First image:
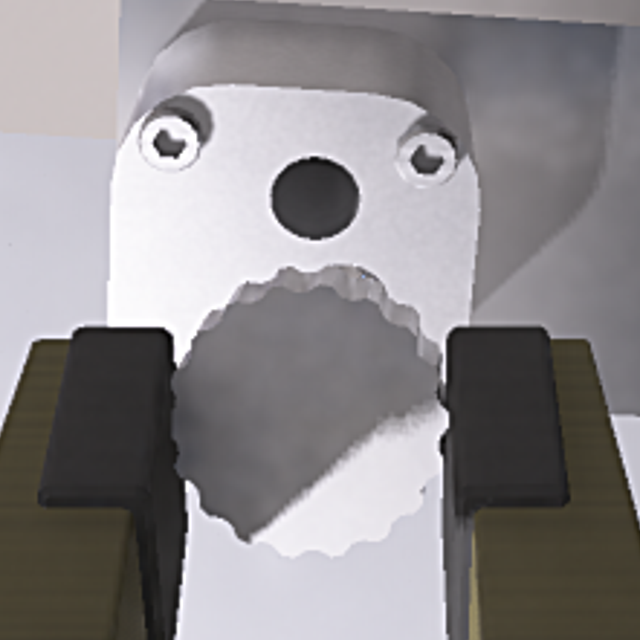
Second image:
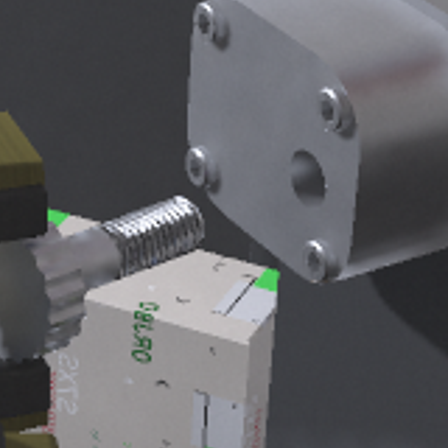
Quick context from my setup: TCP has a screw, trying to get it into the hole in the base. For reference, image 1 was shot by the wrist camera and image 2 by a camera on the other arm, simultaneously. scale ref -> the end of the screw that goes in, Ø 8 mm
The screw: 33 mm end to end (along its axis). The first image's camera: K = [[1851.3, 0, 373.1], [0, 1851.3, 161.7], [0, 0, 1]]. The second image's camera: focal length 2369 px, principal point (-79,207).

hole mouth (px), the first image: (315,198)
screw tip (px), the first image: (345,307)
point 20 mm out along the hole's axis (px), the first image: (308,290)
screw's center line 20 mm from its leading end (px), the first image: (324,369)
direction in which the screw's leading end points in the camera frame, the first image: [0.06, -0.16, 0.99]
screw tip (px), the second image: (185,224)
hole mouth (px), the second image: (307,179)
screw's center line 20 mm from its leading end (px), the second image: (78,263)
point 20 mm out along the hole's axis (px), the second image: (185,213)
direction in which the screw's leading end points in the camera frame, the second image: [0.77, -0.26, 0.58]
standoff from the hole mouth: 18.4 mm
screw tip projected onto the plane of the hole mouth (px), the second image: (297,192)
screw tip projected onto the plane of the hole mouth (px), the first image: (347,221)

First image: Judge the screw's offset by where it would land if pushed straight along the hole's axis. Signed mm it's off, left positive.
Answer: -3.2 mm

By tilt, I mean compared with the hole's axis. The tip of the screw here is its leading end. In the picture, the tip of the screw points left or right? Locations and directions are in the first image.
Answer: right

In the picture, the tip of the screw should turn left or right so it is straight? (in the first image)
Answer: left

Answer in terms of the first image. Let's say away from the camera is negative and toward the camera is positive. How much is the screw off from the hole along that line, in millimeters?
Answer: -2.2 mm

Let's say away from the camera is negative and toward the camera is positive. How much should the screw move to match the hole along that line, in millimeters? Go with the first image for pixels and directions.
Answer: +2.2 mm

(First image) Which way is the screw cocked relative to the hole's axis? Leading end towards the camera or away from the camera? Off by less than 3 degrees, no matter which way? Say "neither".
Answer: away

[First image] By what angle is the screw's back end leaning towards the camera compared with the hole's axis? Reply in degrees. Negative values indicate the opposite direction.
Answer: 12

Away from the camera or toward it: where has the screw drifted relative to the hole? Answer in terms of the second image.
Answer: Away from it

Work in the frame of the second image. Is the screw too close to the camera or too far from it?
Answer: Too far
